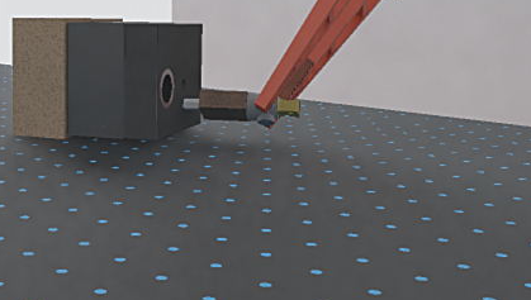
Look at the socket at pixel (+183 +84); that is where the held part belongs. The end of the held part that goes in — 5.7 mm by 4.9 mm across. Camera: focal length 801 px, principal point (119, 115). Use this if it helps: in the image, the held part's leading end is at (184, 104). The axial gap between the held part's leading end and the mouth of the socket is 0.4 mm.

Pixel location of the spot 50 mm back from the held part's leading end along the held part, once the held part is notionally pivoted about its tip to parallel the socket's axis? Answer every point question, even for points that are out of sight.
(288, 109)
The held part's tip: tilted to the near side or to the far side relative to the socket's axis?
Near side
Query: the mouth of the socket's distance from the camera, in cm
38.4 cm
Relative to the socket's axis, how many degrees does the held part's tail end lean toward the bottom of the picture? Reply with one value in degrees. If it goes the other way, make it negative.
-1
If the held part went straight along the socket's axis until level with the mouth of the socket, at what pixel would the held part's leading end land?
(183, 104)
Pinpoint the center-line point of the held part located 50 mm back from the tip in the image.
(290, 108)
